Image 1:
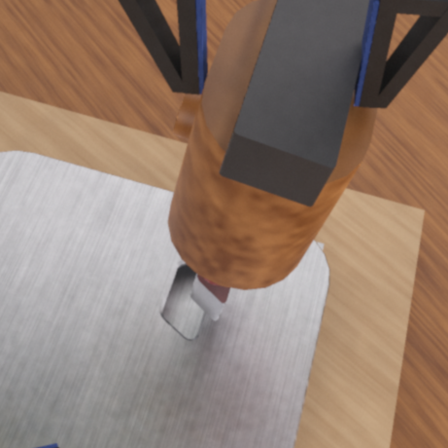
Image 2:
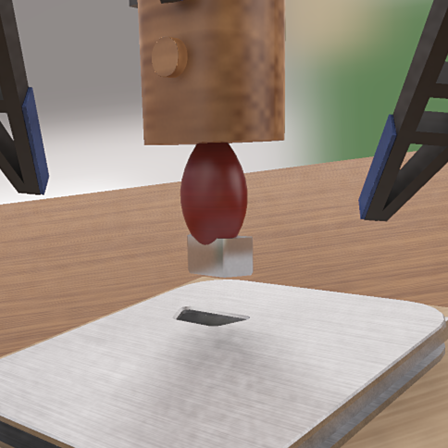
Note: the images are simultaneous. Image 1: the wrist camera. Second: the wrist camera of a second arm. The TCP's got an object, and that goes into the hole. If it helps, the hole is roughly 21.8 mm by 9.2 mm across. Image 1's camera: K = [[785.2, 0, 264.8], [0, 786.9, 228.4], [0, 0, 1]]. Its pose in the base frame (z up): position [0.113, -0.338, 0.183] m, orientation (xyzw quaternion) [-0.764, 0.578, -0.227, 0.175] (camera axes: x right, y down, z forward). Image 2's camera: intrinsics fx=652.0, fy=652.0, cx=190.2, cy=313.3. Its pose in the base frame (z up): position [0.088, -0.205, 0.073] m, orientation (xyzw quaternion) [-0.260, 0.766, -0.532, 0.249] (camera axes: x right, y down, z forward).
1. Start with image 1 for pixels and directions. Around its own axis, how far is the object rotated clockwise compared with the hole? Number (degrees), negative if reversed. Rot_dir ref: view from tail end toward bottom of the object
0
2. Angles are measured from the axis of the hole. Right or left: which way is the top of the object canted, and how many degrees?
Right, 6 degrees
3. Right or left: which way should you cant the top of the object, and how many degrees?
Left, 6 degrees
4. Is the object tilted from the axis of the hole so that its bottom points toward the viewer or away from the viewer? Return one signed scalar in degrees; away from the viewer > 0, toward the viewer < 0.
1
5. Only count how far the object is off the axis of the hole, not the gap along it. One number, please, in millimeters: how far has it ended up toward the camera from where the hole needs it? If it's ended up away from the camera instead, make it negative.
+1.1 mm
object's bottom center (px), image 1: (212, 278)
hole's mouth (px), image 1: (189, 292)
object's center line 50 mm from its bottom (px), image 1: (269, 148)
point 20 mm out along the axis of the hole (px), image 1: (195, 249)
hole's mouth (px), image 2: (205, 316)
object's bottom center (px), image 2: (214, 273)
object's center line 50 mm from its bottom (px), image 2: (210, 70)
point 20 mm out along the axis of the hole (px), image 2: (197, 241)
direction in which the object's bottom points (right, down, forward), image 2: [0.03, 0.97, 0.23]
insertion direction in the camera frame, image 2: [0.11, 0.95, 0.31]
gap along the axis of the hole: 10.5 mm
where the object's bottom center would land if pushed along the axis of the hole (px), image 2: (218, 311)
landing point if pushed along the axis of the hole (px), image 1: (208, 300)
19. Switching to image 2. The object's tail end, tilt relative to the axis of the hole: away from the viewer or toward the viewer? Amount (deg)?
away, 5°
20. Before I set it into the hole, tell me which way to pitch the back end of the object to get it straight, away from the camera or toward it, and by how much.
Toward the camera by 5°
